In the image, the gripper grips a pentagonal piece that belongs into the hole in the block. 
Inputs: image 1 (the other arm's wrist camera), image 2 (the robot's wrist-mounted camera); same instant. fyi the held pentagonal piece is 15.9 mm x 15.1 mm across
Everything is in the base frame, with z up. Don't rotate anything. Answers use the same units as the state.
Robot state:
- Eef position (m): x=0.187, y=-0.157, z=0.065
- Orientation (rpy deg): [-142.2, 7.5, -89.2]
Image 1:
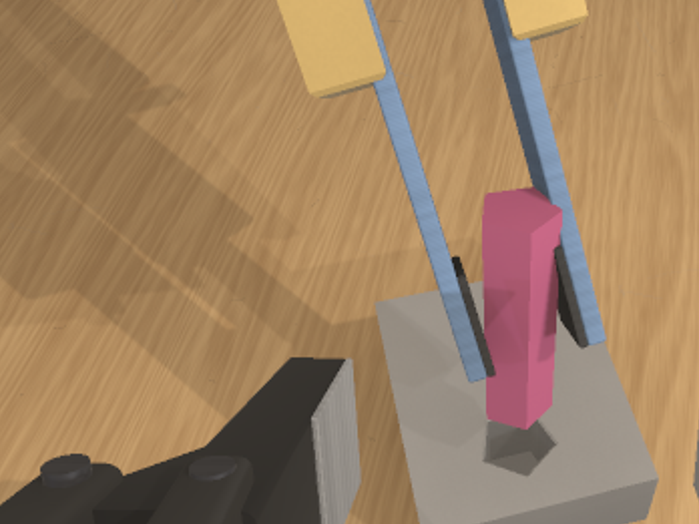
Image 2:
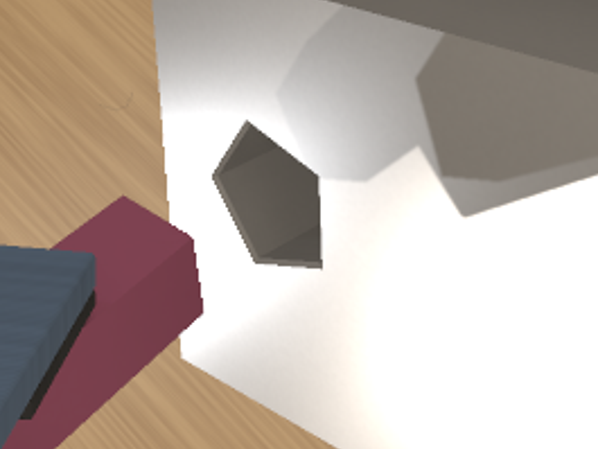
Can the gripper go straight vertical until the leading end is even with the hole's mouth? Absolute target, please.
x=0.187, y=-0.157, z=0.046
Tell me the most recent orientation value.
[-142.2, 7.5, -89.2]
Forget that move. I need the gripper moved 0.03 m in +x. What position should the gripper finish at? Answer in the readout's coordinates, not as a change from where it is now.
x=0.217, y=-0.157, z=0.065
